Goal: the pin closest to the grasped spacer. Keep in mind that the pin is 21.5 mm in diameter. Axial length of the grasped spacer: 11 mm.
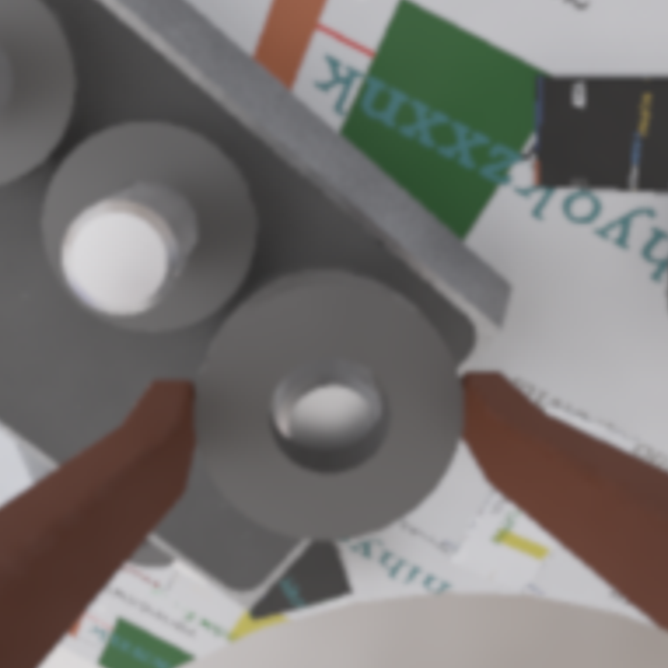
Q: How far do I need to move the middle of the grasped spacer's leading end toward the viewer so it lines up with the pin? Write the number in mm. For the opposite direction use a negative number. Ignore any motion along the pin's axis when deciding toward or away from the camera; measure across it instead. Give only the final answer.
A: -7

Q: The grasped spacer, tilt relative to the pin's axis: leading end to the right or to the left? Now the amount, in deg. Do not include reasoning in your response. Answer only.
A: 0°

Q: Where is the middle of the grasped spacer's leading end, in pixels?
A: (326, 397)

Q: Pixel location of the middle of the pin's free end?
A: (332, 429)

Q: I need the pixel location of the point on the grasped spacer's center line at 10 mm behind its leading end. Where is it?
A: (330, 415)

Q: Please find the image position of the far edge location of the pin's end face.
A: (339, 470)

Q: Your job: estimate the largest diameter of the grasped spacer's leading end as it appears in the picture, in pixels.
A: 253

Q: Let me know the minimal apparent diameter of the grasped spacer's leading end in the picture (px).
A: 240

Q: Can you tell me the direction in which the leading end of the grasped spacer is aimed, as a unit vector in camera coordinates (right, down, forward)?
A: [-0.06, -0.20, 0.98]

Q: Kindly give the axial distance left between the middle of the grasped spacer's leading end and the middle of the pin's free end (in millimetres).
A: 1

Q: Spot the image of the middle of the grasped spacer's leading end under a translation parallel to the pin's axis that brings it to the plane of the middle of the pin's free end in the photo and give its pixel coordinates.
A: (326, 394)

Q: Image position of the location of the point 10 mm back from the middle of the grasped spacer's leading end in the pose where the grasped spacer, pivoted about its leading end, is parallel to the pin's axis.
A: (330, 415)
